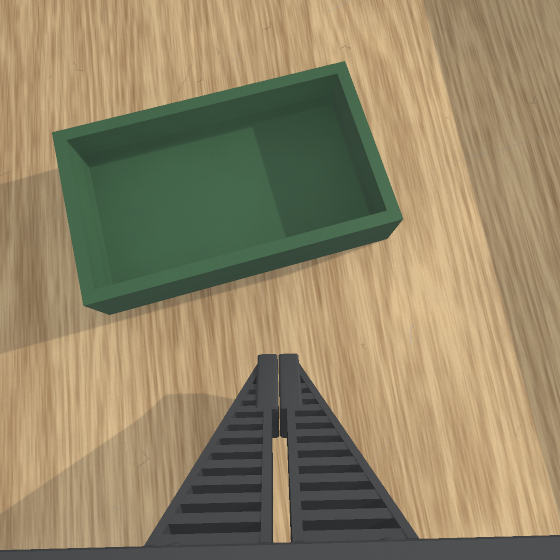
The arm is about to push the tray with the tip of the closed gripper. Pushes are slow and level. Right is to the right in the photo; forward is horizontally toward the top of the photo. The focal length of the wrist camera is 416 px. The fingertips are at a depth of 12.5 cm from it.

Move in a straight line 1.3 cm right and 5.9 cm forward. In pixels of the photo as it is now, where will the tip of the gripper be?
[317, 185]

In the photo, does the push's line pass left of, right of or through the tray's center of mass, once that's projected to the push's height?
Right of it

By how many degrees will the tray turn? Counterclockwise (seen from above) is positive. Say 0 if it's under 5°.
25
